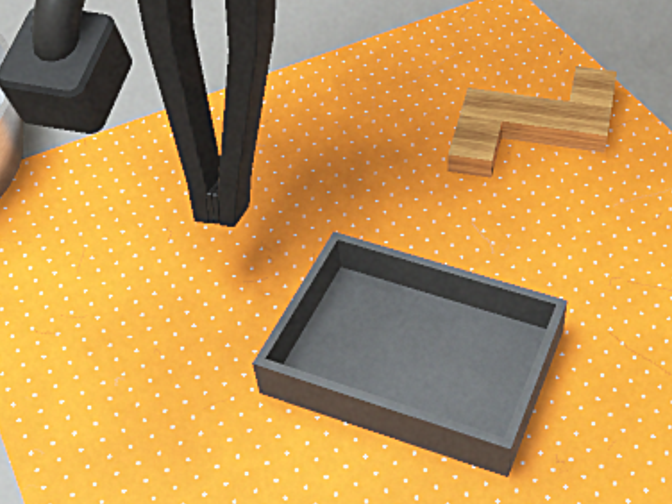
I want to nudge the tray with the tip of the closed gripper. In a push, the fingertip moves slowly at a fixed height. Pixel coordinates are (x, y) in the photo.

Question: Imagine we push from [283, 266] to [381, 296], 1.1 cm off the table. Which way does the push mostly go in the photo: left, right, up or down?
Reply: right

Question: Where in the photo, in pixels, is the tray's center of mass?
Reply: [415, 351]

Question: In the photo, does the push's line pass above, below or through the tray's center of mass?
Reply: Above it

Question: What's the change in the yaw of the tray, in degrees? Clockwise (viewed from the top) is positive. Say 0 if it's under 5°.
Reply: 12
